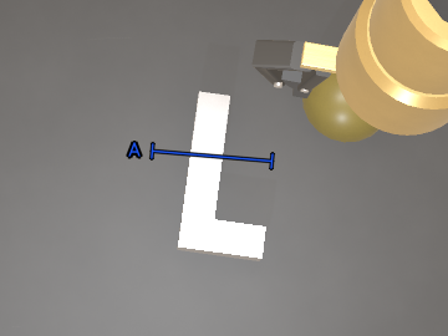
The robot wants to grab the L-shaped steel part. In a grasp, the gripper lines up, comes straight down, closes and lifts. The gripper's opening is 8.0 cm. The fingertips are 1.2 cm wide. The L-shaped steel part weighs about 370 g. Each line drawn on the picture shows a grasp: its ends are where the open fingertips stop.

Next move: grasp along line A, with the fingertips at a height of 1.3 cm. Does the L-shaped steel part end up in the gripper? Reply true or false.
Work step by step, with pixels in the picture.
Open fingertips: (152, 151) and (271, 161)
Way in: clear.
The fingers overlap it by 0.3 cm from their tips.
Width at the pads: 2.2 cm
Once gripped, the pads press on it about 5° from head-on.
Weight: about 370 g
Center of mass: (211, 189), 2.2 cm horizontally from the middle of where it's gripped
The pads can hold that.
Answer: true
